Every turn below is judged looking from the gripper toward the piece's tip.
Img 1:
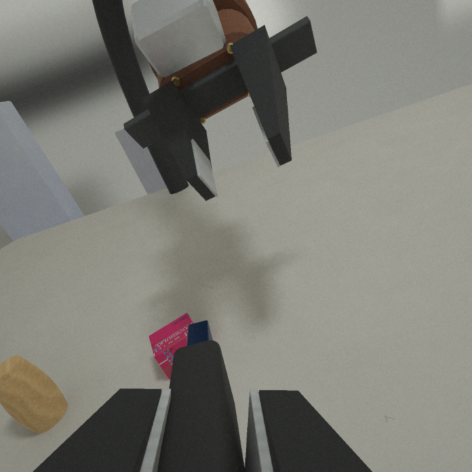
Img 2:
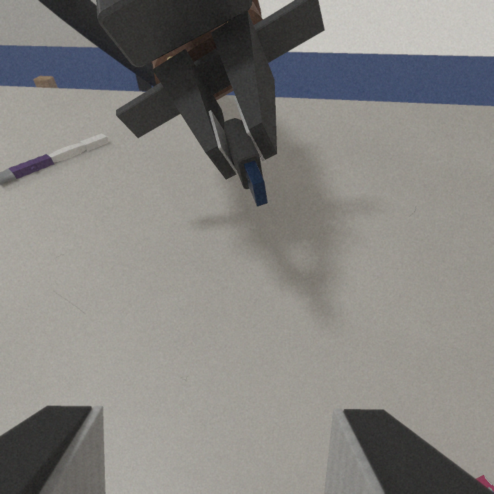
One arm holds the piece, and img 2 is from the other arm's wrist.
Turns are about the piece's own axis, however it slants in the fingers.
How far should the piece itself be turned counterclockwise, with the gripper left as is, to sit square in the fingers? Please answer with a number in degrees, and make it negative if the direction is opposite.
-15.4

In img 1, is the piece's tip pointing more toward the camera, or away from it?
away

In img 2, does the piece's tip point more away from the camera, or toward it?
toward

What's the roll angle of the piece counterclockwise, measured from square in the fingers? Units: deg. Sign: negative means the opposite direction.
15.4
